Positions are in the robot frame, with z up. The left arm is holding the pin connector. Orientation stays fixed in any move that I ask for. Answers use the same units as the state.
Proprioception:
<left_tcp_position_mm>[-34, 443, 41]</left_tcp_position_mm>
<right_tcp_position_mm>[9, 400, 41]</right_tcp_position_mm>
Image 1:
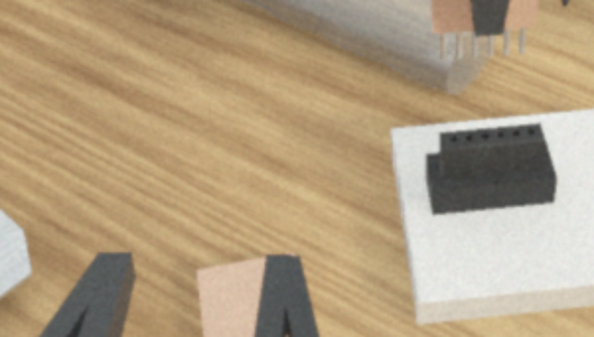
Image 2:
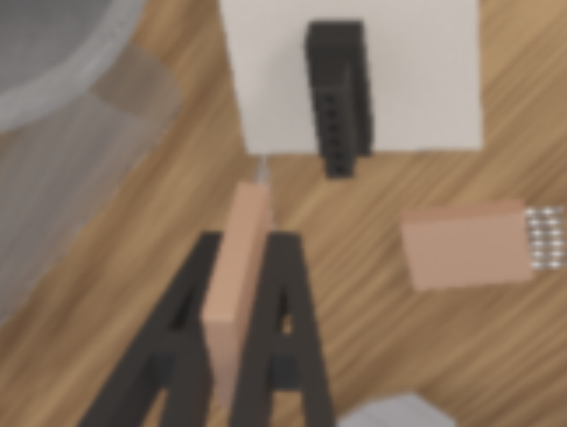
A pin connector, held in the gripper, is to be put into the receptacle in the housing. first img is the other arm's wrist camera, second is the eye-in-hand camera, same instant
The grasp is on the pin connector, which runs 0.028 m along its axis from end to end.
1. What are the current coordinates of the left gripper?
[-34, 443, 41]

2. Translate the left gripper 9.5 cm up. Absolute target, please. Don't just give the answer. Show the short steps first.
Now at [-34, 443, 41]
Move by [0, 0, 95]
x: -34 + 0 = -34
y: 443 + 0 = 443
z: 41 + 95 = 136
Answer: [-34, 443, 136]

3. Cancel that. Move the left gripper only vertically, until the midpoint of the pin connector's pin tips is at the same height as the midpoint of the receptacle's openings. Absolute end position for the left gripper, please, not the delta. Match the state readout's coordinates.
[-34, 443, 30]
